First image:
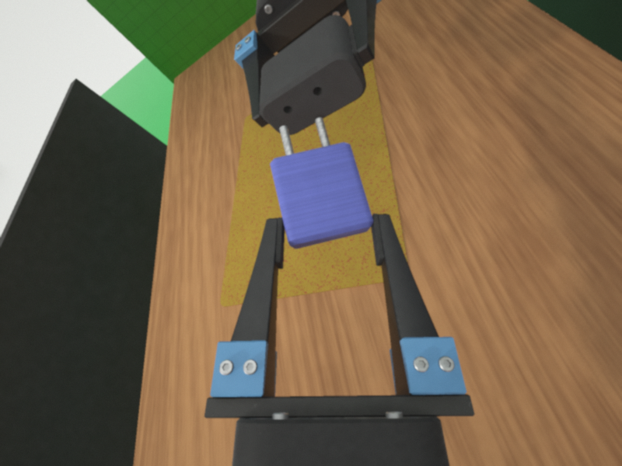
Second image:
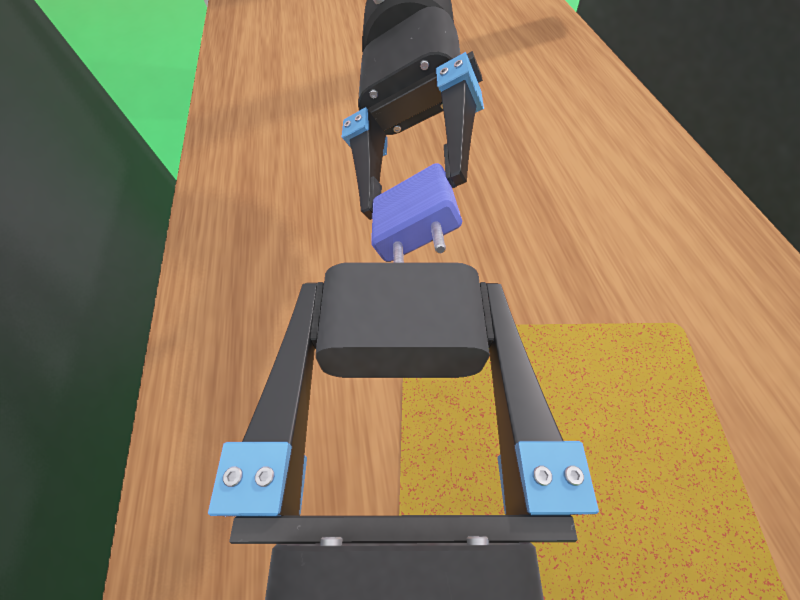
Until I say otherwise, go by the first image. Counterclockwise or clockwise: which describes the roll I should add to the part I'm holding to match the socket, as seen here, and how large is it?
Counterclockwise, 30°.

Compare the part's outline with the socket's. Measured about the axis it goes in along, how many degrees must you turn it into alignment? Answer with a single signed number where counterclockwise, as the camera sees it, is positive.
+30 degrees

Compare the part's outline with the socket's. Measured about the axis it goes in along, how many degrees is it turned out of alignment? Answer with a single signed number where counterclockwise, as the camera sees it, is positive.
-30 degrees

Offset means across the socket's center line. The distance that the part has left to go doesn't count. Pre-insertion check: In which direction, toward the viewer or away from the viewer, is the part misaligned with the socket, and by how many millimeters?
Away from the viewer, 5 mm

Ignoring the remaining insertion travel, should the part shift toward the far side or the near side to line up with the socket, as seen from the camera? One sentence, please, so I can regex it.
It should shift toward the near side.

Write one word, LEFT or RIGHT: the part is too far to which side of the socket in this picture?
LEFT

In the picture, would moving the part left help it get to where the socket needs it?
No

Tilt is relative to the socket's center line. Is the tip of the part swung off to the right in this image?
No.

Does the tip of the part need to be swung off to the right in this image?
Yes.

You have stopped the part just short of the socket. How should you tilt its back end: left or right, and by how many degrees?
Left, 11°

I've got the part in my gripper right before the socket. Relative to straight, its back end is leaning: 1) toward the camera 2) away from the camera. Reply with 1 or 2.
2

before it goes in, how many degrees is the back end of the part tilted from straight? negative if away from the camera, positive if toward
-14°

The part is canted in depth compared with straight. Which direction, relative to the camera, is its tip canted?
Toward the camera
